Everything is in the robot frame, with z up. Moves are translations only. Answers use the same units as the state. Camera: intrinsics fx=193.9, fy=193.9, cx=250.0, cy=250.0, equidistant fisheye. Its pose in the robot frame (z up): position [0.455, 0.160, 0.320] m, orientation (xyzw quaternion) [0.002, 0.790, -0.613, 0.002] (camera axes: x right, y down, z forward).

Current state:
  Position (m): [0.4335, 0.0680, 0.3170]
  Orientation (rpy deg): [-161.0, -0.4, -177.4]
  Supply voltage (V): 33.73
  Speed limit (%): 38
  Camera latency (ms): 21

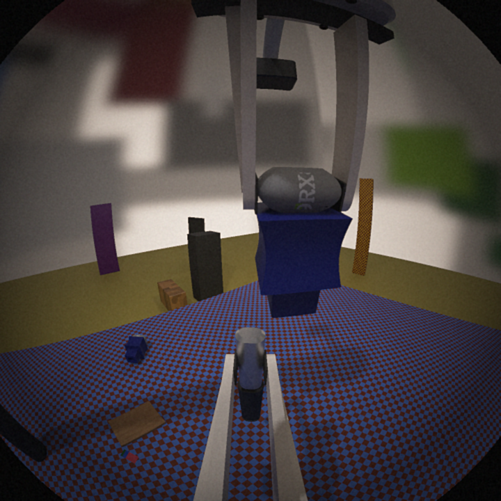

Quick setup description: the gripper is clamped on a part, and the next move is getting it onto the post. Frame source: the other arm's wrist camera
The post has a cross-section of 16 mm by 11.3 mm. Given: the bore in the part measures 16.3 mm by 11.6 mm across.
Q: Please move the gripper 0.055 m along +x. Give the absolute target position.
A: [0.4885, 0.0680, 0.3170]
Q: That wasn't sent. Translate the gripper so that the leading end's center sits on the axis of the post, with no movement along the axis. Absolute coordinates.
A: [0.4583, 0.0889, 0.3134]
